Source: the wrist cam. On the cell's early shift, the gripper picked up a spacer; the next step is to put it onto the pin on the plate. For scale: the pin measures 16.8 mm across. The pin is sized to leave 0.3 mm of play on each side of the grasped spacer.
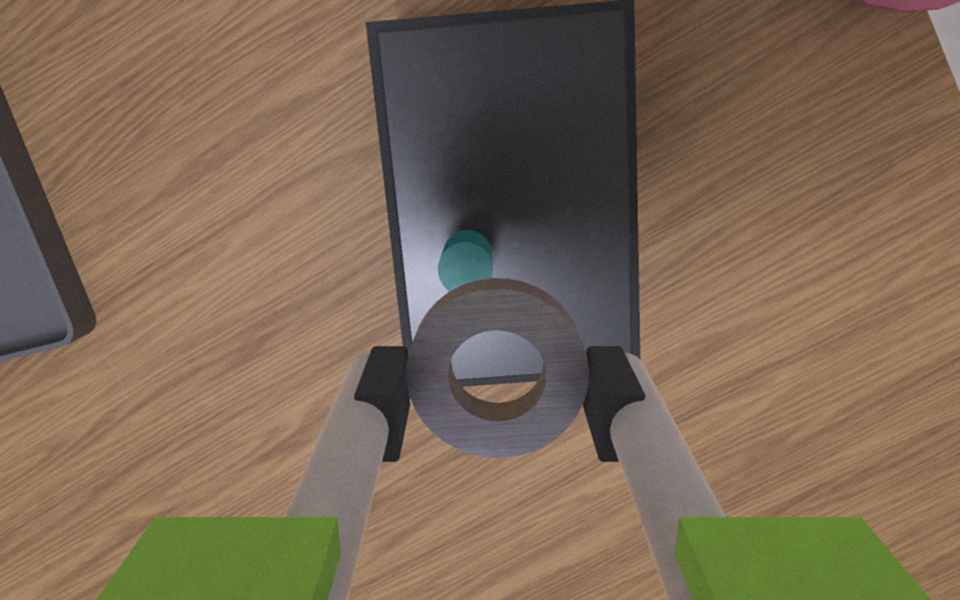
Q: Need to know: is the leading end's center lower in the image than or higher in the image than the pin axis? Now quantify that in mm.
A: lower, 2.6 mm

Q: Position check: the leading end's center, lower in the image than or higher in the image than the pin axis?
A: lower

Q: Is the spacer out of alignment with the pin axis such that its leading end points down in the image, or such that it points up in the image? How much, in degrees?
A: up, 2.3°

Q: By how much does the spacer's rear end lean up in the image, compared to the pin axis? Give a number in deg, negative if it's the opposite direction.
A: -2.3

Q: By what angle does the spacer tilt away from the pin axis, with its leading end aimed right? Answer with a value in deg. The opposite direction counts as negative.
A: 2.0
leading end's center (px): [497, 360]
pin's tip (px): [465, 269]
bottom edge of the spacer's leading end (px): [496, 437]
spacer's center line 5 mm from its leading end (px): [497, 370]
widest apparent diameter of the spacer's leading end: 171 px
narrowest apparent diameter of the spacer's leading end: 158 px
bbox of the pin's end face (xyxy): [437, 242, 493, 296]
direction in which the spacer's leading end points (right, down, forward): [0.04, -0.28, 0.96]
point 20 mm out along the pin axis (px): [463, 284]
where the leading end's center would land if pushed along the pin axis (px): [491, 278]
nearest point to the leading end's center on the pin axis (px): [456, 347]
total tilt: 3.0°
